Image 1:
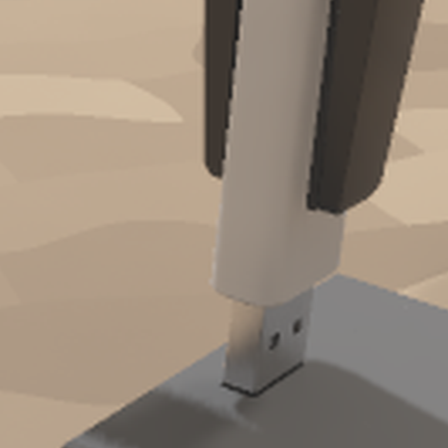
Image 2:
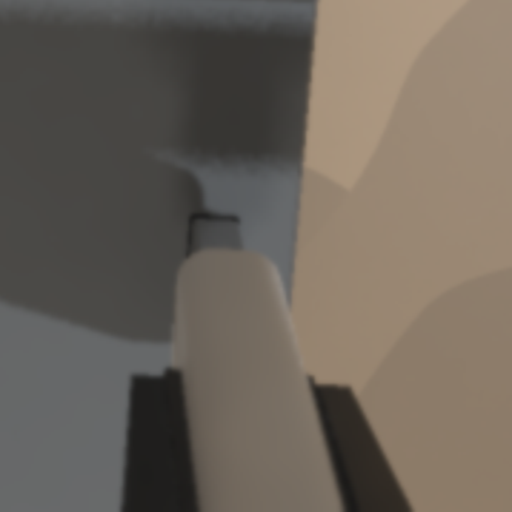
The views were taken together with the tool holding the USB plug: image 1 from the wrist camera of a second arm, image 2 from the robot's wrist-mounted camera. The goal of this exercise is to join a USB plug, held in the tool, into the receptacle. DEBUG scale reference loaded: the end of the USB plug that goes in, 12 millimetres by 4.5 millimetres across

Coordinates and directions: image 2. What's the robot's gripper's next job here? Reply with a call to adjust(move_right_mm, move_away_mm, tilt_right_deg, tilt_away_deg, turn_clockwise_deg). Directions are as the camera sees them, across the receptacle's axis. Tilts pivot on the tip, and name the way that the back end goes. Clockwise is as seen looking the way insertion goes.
adjust(0.0, -0.2, 0, 0, 0)
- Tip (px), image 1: (264, 371)
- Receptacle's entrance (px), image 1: (263, 373)
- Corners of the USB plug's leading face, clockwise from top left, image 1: (221, 382), (273, 349), (305, 360), (254, 395)
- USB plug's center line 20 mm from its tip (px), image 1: (283, 214)
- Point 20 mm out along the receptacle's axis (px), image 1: (282, 216)
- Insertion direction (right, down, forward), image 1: [-0.11, 0.92, 0.37]
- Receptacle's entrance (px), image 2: (210, 272)
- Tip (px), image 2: (211, 275)
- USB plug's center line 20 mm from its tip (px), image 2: (231, 393)
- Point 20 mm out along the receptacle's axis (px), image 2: (232, 389)
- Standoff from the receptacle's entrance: 0.2 mm
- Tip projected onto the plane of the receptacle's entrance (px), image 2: (211, 274)
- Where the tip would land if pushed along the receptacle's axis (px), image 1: (263, 372)
